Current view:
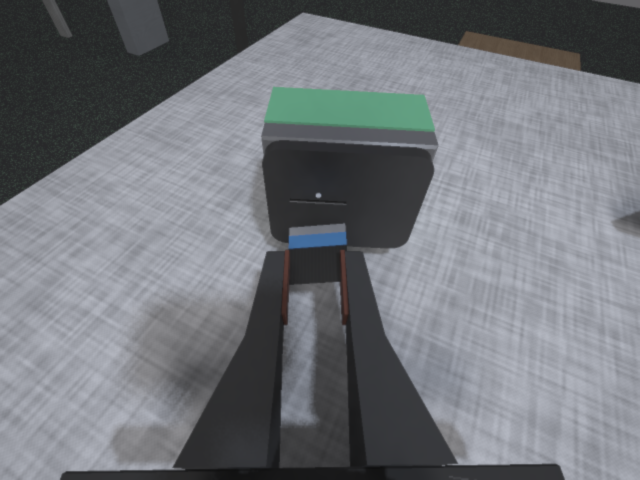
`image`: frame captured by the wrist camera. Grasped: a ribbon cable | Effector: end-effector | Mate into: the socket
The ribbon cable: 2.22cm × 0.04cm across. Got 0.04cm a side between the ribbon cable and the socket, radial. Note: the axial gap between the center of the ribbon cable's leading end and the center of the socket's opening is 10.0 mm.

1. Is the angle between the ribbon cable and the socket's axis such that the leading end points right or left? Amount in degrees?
3.4° left

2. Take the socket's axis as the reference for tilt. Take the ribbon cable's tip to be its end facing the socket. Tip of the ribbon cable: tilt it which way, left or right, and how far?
3.4° to the right

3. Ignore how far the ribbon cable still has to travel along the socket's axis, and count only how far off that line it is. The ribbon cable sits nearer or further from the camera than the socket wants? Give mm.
Further, 3.6 mm.

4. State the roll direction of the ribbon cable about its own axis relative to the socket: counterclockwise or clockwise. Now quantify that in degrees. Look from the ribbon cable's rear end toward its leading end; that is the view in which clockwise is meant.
8.0° counterclockwise

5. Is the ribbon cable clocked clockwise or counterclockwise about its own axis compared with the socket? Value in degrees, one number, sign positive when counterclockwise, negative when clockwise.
+8.0

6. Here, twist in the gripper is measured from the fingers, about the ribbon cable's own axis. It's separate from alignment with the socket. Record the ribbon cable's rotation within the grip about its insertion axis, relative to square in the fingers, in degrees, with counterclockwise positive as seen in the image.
+7.6°

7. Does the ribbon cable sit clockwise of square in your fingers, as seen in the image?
No

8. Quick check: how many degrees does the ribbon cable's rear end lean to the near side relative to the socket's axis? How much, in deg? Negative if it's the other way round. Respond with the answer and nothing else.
-3.1

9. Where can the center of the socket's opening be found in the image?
(318, 201)

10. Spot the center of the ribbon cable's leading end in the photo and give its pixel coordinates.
(317, 226)

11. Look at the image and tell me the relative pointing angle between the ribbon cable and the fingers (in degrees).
0.0

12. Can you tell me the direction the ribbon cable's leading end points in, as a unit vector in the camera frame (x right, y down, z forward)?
[-0.01, -0.81, 0.58]

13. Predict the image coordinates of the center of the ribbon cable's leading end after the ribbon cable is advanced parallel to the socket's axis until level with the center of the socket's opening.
(318, 208)
